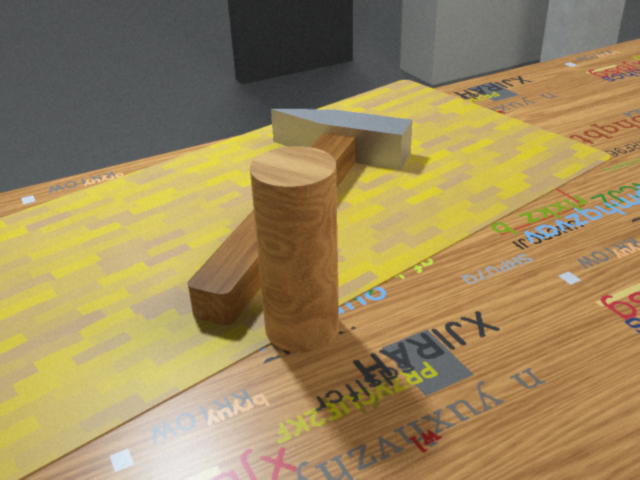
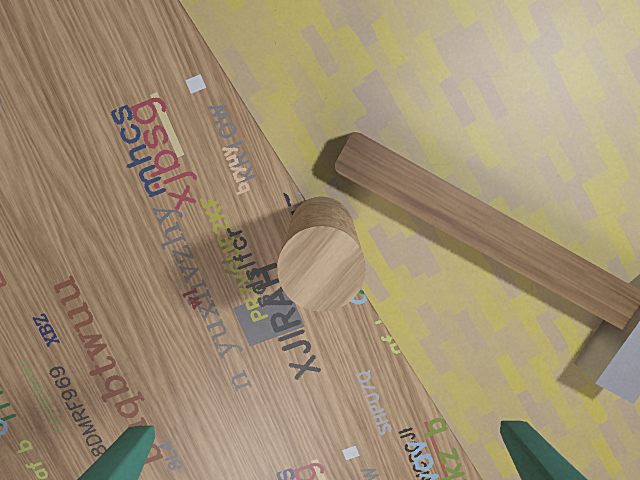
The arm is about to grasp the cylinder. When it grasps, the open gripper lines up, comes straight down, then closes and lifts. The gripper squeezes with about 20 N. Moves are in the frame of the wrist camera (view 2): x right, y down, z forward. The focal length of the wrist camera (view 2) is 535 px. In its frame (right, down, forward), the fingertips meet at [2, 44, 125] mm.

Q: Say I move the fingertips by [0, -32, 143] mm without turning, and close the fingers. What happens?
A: It's held firmly, and lifts cleanly.

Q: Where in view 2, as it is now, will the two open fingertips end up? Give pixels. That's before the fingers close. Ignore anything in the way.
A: [242, 266] and [403, 264]

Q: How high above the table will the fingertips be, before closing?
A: 58 mm
